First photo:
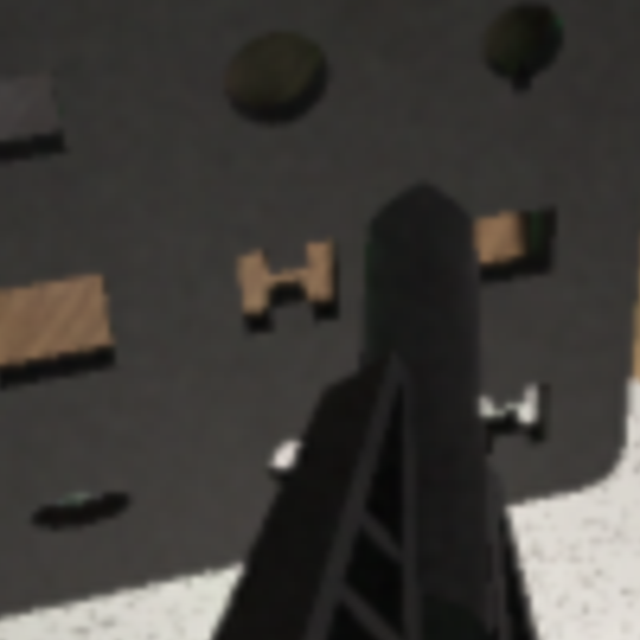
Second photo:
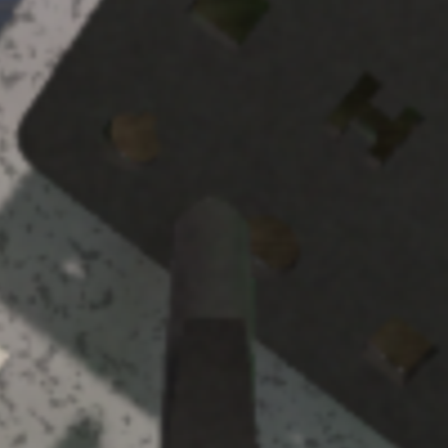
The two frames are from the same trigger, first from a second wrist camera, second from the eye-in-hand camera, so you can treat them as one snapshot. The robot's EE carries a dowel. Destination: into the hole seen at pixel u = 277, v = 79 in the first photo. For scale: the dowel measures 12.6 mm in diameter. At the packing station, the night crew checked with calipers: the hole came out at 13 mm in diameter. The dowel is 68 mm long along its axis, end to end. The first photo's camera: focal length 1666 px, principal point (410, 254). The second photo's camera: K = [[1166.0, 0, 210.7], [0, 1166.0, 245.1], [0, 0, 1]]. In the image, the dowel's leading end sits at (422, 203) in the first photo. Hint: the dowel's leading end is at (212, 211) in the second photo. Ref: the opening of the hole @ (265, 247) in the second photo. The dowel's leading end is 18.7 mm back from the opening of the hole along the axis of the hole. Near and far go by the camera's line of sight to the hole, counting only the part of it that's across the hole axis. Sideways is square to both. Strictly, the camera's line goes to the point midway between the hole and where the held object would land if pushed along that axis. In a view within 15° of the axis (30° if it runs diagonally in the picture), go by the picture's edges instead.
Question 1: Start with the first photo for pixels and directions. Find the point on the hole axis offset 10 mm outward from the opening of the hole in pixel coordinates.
(296, 120)
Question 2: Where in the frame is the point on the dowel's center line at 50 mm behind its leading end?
(419, 499)
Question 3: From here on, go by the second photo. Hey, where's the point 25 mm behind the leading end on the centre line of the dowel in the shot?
(210, 302)
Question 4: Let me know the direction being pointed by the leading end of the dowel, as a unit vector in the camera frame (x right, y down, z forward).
[0.01, -0.57, 0.82]
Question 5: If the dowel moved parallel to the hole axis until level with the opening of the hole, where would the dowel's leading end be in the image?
(237, 173)
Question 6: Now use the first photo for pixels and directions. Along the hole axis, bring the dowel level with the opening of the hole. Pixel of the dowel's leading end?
(379, 123)
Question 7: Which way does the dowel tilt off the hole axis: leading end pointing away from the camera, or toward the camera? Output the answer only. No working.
away
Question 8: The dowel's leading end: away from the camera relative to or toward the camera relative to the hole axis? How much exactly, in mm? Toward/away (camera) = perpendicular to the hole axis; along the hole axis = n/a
away, 12.4 mm
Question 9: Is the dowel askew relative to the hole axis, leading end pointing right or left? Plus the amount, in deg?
right, 16 degrees
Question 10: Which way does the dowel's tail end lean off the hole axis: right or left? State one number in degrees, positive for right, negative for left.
-16
